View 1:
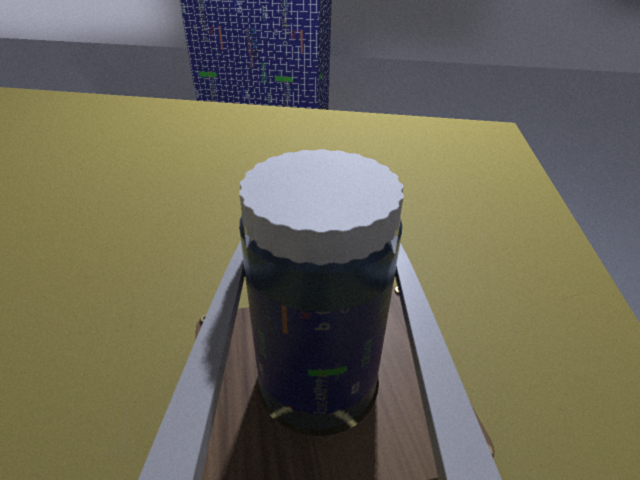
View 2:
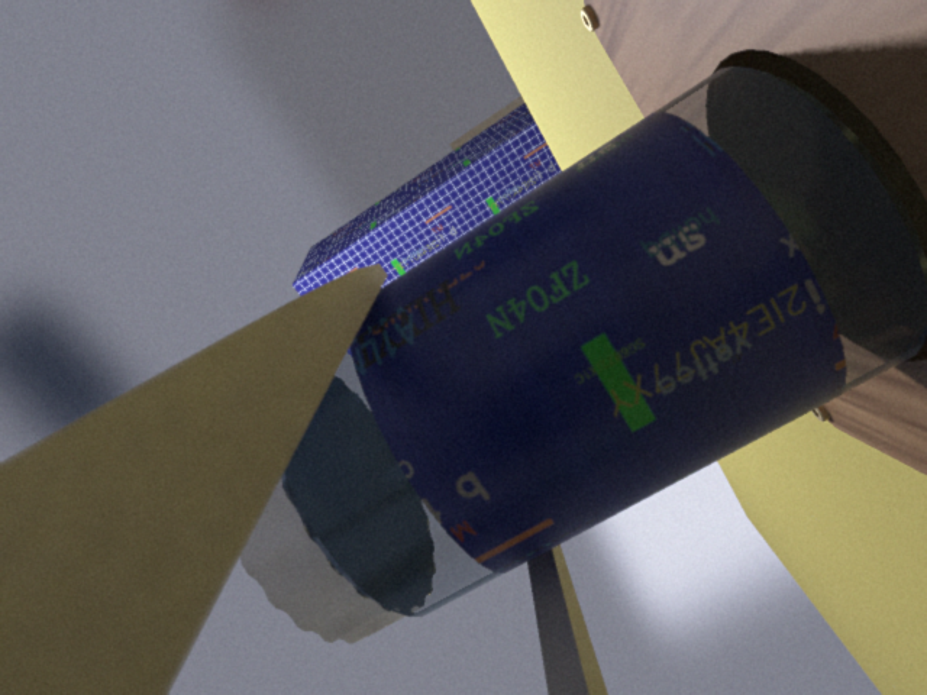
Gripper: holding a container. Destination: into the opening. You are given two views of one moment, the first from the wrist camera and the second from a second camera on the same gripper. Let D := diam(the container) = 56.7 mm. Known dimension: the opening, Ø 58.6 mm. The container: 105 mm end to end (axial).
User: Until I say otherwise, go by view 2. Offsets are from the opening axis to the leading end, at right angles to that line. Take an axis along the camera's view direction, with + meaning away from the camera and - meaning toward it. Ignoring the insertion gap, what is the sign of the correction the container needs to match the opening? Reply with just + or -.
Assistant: -
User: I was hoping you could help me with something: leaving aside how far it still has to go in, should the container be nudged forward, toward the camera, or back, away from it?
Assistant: forward
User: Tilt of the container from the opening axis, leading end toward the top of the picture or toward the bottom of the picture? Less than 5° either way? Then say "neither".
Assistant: neither
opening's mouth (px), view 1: (318, 376)
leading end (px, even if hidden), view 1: (317, 374)
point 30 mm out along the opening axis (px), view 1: (319, 335)
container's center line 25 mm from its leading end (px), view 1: (318, 341)
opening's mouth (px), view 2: (807, 213)
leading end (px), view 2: (803, 214)
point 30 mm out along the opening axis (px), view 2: (648, 306)
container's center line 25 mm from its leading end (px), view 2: (672, 292)
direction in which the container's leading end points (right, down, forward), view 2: [0.84, -0.51, -0.16]
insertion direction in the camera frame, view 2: [0.84, -0.51, -0.16]
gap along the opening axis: 0 mm
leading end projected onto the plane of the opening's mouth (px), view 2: (804, 214)
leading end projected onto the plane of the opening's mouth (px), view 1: (317, 375)
